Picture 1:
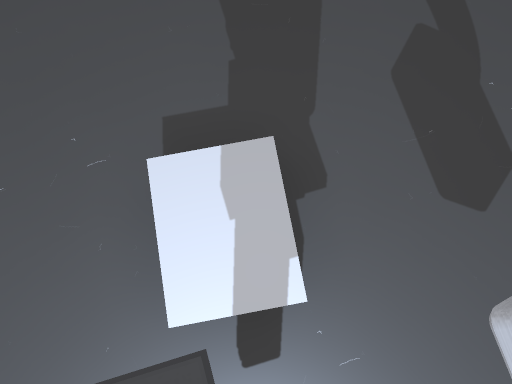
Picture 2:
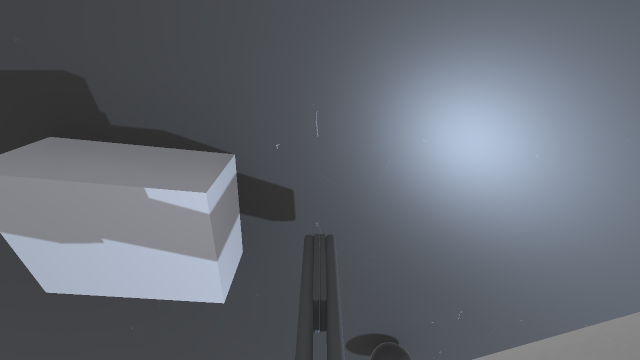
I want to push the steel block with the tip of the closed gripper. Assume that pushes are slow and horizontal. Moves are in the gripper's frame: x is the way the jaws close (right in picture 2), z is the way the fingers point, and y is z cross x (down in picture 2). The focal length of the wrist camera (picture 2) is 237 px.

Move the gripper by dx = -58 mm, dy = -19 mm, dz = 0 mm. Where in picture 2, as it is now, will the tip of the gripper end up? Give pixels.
(180, 216)

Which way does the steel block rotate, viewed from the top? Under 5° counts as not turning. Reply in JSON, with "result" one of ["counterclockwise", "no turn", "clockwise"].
{"result": "counterclockwise"}
